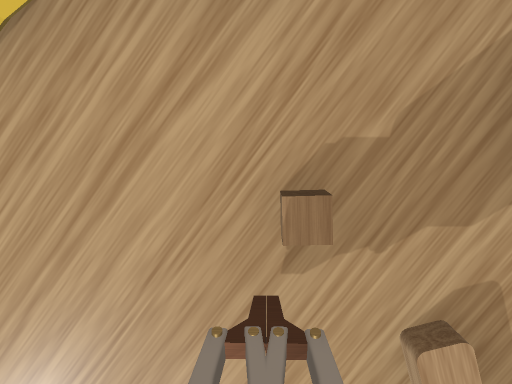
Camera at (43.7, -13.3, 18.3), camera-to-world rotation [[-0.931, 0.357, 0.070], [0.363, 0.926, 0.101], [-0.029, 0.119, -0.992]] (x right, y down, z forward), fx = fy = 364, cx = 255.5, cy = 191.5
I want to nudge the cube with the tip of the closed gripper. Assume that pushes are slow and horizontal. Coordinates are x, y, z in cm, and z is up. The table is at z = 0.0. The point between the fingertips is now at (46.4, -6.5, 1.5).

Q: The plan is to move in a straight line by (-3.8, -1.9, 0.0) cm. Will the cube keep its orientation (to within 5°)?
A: No

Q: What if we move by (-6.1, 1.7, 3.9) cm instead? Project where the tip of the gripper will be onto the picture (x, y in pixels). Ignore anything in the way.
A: (437, 333)
